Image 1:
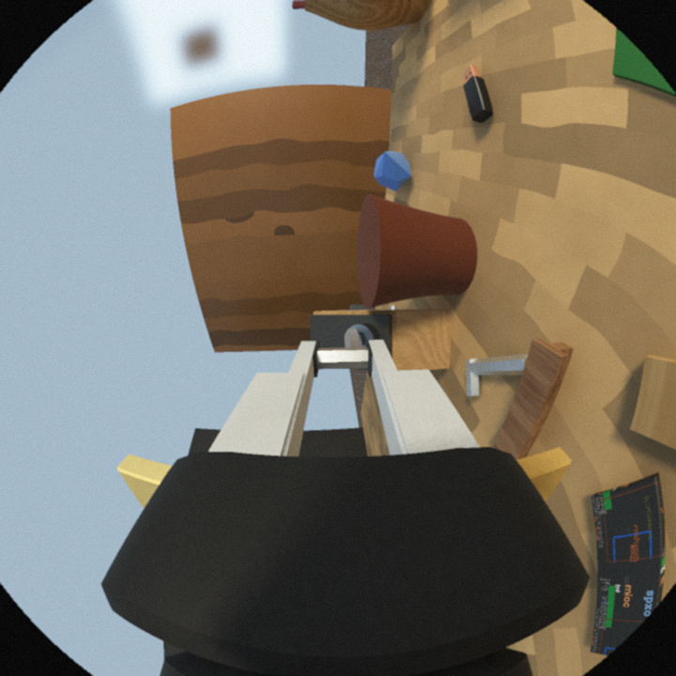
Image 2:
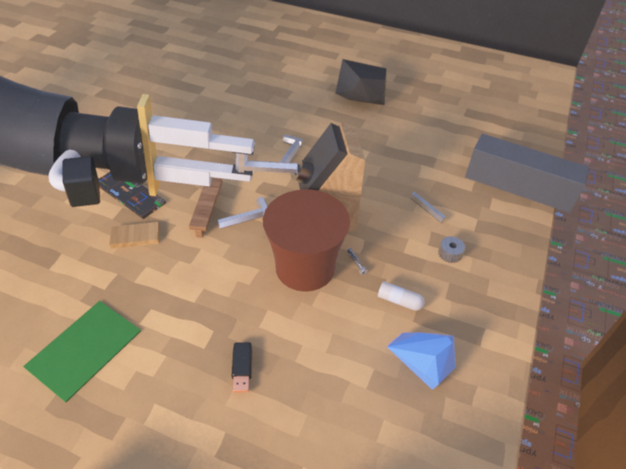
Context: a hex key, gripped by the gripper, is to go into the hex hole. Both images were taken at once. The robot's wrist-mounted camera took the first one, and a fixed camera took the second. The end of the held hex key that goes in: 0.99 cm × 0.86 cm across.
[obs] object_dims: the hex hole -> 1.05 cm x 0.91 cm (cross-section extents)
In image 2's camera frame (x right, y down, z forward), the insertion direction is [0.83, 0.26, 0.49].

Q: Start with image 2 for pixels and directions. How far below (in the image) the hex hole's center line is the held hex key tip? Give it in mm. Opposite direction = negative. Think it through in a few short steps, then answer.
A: Tip at (297, 168), hex hole at (296, 169)
Gap along the axis ≈ 2.0 mm
Pushed straight in, it lands at (299, 168)
Its miss has a component of 1.5 px up in the image
Scale that way ≈ 1.1 px/mm
Offset = 1.5 / 1.1 = 1.4 mm
Answer: -1.4
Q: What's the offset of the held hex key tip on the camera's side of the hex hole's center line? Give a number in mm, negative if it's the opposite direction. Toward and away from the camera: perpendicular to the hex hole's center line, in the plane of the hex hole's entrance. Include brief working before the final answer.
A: Image 2: tip at (297, 168), hex hole at (296, 169)
Image 1: tip at (352, 335), hex hole at (358, 339)
Let g be the gap along the axis, d the offset away from image 2's camera, and s the offset downward in image 2
s ≈ -1.3 mm
In image 2 it looks -0.3 mm out along the axis: 0.9 g + 0.43 d = -0.3
In image 1 it looks -4.4 mm across the axis (down is positive): 0.96 d - 0.26 s = -4.4
Solving: g = 2.0 mm, d = -4.9 mm
Answer: 4.9
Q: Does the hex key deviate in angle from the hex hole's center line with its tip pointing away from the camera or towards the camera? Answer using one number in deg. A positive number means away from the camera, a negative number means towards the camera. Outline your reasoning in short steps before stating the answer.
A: If it were straight, the hex key would be seen about 65° from end-on
It's seen about 85° from end-on
Its tail end leans 85 - 65 = 20° away from the camera, so its tip points towards the camera
Answer: -20
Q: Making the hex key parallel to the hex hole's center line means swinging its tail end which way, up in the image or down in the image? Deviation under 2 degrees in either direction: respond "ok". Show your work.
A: Tip at (297, 168)
50 mm back along its center line: (241, 165)
If it were straight, that would be at (248, 149)
The difference has a component of 16.9 px down in the image
At about 1.14 px/mm, that's 16.9 / 1.14 = 14.8 mm
Its tail end leans asin(14.8 / 50) = 17° that way, so its tip points up in the image
Answer: Up
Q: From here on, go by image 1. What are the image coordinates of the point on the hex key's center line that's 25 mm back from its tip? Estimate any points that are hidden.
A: (353, 344)
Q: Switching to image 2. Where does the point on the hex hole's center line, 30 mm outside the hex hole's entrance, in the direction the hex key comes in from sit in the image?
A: (267, 158)
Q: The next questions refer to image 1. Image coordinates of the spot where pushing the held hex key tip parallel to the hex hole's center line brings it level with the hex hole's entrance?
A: (353, 334)
